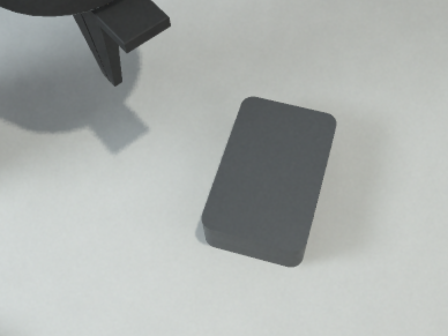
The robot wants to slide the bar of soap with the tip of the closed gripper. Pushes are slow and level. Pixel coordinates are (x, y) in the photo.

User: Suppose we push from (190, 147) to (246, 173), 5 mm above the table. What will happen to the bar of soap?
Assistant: It slides along with almost no turn.
